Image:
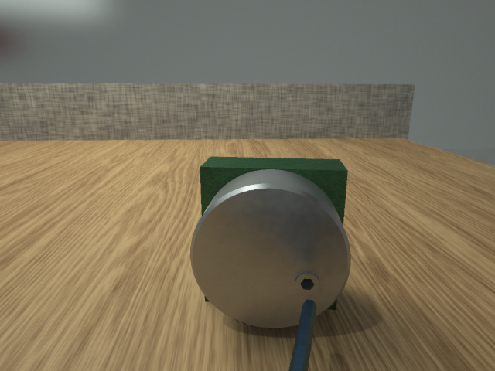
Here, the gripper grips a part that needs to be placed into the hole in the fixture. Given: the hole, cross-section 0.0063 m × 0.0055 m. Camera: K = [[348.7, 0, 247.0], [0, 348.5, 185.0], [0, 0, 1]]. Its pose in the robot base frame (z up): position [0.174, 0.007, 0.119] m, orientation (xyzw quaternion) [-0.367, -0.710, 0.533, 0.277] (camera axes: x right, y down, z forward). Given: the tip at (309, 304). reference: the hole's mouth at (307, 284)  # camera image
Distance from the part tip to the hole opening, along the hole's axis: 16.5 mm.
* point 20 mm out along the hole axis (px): (310, 312)
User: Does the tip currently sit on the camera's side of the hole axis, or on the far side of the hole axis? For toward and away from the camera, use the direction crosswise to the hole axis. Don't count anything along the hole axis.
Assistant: camera's side
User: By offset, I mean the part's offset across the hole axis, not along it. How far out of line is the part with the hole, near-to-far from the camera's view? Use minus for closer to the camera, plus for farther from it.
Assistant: -1 mm
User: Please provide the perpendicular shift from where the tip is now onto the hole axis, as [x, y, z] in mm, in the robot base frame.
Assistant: [0.0, 0.0, -0.8]
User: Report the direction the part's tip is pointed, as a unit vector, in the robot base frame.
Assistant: [-0.94, -0.34, -0.06]
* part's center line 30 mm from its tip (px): (301, 354)
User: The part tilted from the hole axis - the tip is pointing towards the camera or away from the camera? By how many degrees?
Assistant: away, 5 degrees
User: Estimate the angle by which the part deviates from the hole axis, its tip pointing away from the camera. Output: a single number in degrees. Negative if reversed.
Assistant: 5
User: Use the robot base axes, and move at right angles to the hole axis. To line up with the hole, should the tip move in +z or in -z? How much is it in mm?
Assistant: -z, 1 mm
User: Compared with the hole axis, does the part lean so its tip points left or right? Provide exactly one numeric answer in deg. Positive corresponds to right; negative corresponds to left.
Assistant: 9
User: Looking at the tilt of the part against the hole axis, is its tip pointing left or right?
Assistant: right
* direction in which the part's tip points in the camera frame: [0.26, -0.21, 0.94]
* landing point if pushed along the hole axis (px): (307, 282)
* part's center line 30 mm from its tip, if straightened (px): (316, 361)
